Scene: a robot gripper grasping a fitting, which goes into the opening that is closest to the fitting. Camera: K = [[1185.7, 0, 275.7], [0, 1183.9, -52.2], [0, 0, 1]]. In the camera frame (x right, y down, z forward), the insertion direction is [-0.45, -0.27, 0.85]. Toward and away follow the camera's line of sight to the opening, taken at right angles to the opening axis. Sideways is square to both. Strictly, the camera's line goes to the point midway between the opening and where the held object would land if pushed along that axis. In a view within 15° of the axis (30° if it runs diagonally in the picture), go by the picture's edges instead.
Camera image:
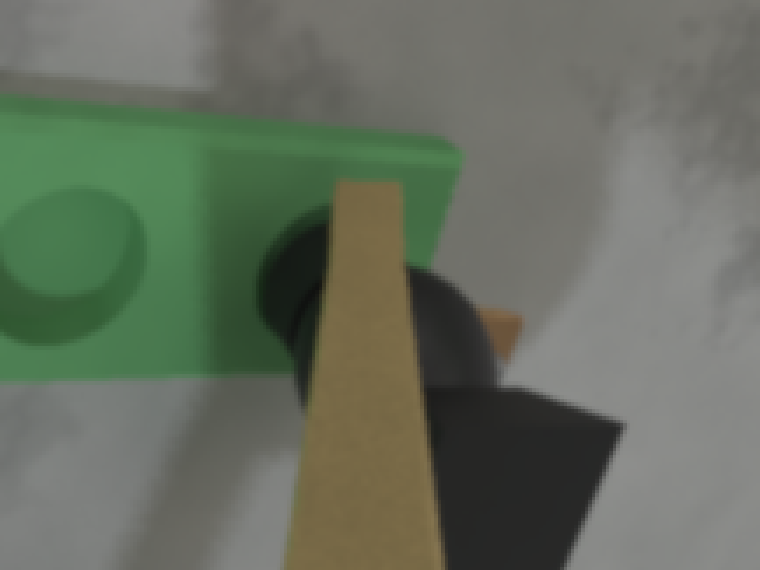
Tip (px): (325, 278)
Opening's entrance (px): (324, 273)
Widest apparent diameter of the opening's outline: 157 px
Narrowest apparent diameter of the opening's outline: 116 px
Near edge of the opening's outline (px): (283, 230)
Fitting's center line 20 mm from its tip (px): (387, 358)
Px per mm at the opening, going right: 6.5
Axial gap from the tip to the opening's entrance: 0.9 mm
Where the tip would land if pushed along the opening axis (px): (323, 275)
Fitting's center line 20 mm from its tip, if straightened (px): (394, 350)
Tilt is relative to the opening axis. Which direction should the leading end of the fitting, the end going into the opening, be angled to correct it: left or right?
left
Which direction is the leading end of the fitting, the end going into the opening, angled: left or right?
right
